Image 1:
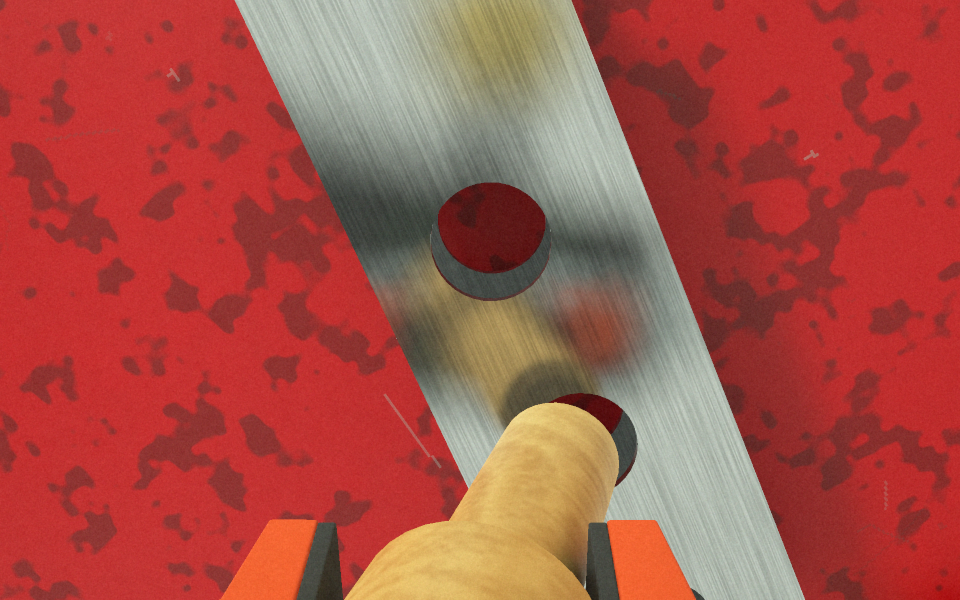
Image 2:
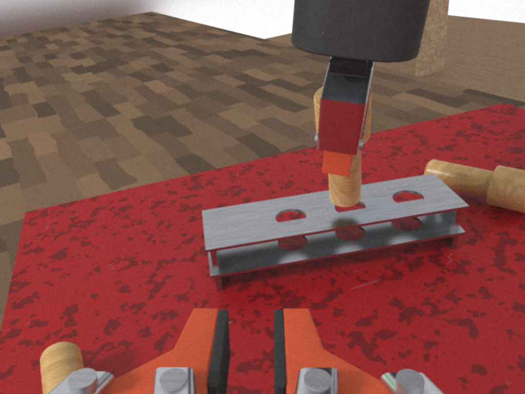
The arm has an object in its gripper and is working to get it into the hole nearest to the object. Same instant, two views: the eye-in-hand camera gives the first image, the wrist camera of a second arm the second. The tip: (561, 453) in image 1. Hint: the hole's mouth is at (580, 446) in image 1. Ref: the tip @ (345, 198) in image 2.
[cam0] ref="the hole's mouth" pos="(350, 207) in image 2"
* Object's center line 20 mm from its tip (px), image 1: (530, 521)
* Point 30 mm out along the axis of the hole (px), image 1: (600, 550)
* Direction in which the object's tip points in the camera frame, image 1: [0.27, -0.27, 0.93]
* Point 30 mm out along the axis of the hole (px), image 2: (349, 158)
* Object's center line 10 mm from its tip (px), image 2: (344, 185)
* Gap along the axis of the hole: 7 mm
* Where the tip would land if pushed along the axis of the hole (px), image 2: (345, 210)
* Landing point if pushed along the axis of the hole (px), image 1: (558, 432)
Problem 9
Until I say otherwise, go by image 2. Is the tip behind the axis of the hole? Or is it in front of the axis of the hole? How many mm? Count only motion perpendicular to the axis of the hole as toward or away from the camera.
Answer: 3 mm in front
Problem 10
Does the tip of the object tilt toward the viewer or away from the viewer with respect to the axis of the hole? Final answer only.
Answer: Away
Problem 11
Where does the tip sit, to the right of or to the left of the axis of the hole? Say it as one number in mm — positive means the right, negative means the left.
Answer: -3
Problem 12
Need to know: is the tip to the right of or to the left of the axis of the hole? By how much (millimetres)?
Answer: 3 mm left
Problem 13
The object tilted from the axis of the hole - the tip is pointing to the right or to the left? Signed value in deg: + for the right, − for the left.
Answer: +0.8
